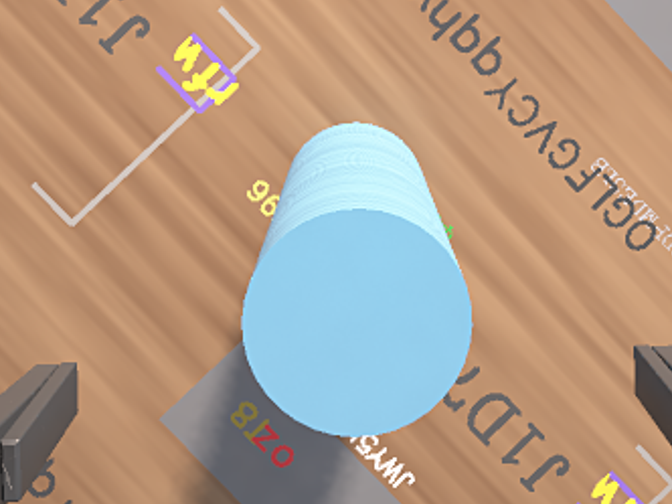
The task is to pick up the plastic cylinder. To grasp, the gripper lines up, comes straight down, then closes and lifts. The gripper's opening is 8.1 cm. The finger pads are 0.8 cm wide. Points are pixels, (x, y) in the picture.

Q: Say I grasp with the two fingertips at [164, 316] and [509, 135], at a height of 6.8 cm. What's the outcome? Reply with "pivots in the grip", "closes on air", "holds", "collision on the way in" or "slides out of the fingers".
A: holds
